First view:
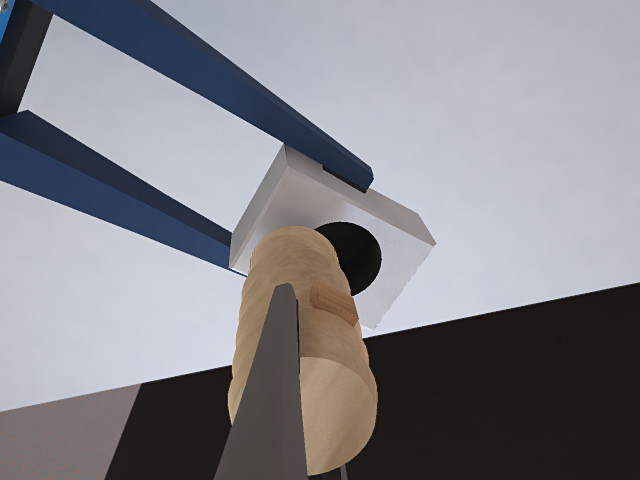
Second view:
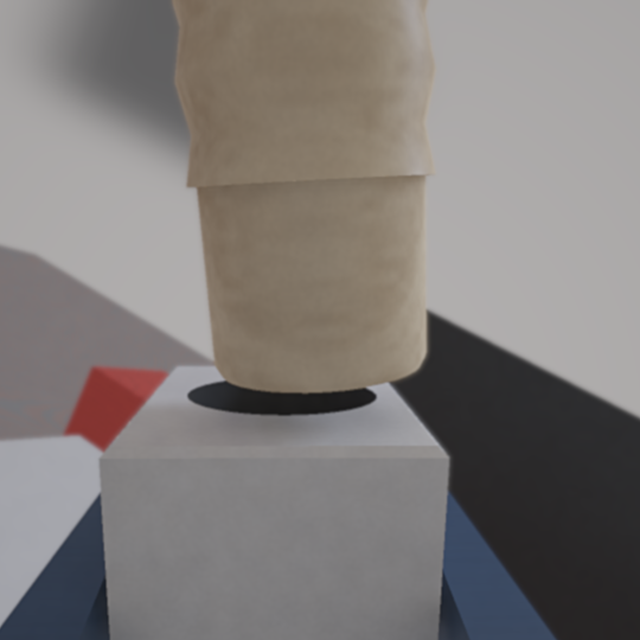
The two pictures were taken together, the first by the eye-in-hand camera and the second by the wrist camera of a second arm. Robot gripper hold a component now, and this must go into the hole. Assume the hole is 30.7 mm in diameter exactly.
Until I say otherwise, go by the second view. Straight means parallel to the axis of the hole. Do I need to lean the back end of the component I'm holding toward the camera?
No.

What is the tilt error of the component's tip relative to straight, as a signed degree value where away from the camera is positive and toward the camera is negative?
+4°

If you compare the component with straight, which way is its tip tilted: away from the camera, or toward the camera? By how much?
Away from the camera, 4 degrees

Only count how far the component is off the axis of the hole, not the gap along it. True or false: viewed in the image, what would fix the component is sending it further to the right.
False

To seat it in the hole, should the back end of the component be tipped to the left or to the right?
right

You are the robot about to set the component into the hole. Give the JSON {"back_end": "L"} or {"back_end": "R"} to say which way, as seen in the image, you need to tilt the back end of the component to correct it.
{"back_end": "R"}

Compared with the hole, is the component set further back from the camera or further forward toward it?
Further forward

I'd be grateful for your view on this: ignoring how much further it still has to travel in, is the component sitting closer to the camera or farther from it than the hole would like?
closer

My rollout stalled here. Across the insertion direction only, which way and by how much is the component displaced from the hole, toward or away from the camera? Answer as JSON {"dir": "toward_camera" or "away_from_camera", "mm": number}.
{"dir": "toward_camera", "mm": 14.9}
